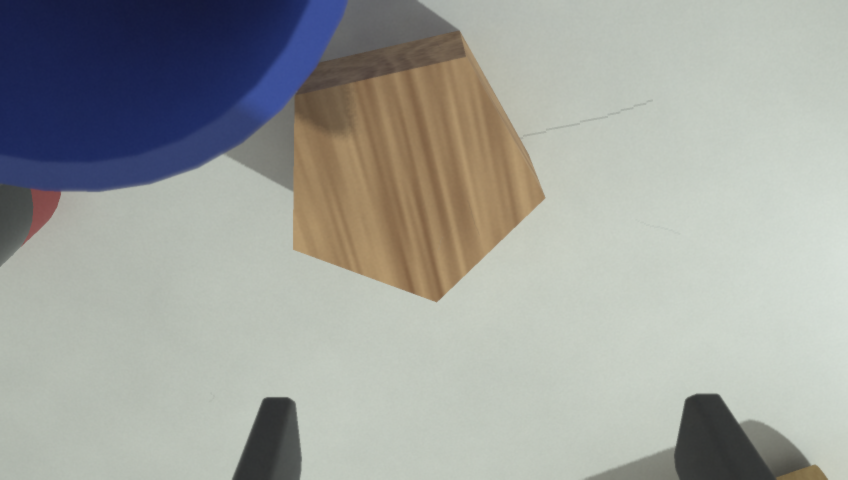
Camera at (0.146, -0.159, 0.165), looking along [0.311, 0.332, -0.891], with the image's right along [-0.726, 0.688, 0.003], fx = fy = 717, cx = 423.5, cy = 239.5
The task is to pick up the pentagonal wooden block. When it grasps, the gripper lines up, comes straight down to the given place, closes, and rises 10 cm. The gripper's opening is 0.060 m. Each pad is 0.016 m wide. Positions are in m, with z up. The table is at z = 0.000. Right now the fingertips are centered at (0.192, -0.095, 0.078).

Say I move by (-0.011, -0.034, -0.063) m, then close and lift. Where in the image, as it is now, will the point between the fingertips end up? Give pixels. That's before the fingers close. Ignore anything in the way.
(399, 115)

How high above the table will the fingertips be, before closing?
0.015 m

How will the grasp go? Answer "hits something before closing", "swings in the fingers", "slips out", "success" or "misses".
success
